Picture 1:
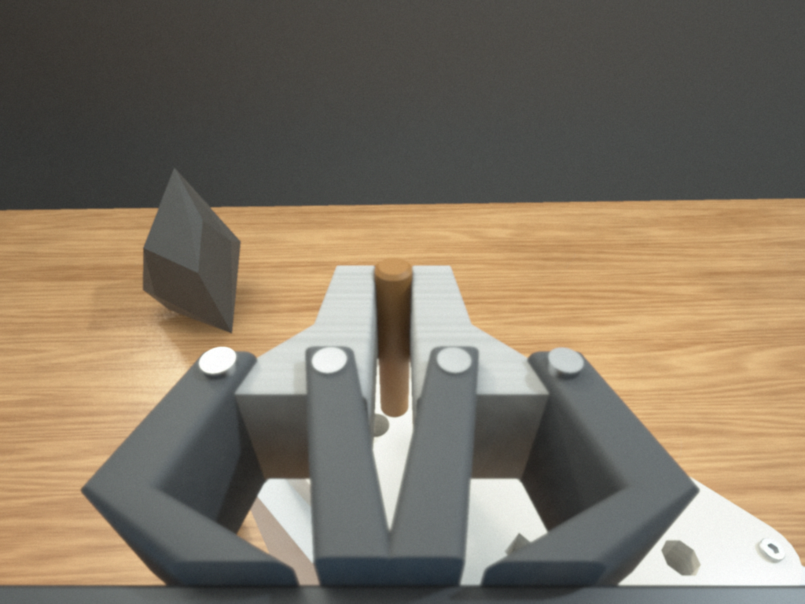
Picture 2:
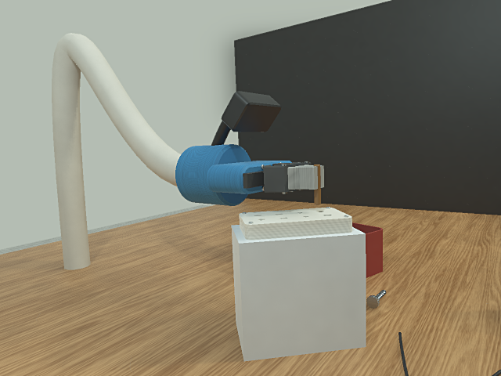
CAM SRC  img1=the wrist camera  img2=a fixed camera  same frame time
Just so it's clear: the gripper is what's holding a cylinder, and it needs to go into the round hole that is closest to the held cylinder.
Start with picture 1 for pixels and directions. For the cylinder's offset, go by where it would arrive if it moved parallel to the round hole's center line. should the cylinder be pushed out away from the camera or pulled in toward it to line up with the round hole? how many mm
pushed out away from the camera, 0.9 mm
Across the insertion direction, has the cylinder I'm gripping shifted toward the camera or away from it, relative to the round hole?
It has shifted toward the camera.
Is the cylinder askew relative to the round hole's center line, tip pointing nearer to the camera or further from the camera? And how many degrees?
0.0 deg
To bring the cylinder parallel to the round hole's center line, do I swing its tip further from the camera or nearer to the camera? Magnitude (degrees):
0.0 deg
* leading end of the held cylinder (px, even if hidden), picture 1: (394, 407)
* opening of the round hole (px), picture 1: (375, 425)
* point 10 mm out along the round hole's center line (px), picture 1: (374, 399)
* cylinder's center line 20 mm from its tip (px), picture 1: (394, 347)
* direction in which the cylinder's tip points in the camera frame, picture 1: [0.00, 0.76, 0.65]
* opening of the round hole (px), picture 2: (320, 211)
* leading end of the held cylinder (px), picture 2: (317, 204)
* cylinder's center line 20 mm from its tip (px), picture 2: (317, 185)
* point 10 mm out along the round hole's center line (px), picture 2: (320, 201)
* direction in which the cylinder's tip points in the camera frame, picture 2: [0.04, 0.99, 0.12]
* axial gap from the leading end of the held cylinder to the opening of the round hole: 7.7 mm
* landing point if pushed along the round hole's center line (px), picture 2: (317, 212)
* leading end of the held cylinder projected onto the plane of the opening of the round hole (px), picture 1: (394, 427)
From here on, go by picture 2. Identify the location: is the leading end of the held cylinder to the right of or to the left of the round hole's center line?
left
